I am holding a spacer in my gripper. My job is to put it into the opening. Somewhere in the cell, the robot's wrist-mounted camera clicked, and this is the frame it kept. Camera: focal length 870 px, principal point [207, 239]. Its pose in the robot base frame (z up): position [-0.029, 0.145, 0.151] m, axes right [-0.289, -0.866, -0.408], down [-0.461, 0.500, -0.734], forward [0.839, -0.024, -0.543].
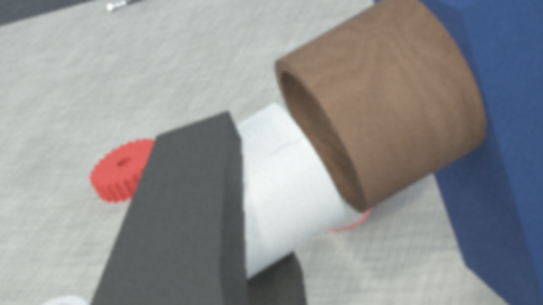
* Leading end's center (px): [307, 161]
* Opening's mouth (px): [318, 137]
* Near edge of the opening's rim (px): [332, 128]
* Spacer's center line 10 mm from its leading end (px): [262, 189]
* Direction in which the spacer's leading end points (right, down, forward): [0.85, -0.53, 0.01]
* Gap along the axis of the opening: 5.1 mm
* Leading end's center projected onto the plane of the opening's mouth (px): [331, 148]
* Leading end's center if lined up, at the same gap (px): [296, 150]
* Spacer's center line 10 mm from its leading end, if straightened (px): [261, 188]
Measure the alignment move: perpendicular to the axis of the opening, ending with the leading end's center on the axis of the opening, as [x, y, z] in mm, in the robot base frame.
[6.2, 0.0, -0.3]
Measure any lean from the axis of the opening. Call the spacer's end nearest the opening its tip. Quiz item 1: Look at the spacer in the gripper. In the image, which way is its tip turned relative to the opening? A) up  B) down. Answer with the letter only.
A
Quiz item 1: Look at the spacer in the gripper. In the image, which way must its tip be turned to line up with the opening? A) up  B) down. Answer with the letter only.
B
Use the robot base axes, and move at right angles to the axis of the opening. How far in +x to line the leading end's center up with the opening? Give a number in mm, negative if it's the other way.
6.2
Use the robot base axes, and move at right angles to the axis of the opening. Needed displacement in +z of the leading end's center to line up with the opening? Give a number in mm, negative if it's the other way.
-0.3
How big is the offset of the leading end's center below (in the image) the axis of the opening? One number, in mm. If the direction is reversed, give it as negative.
2.9
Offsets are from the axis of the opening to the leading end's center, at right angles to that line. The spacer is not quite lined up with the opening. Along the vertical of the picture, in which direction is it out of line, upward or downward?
Downward
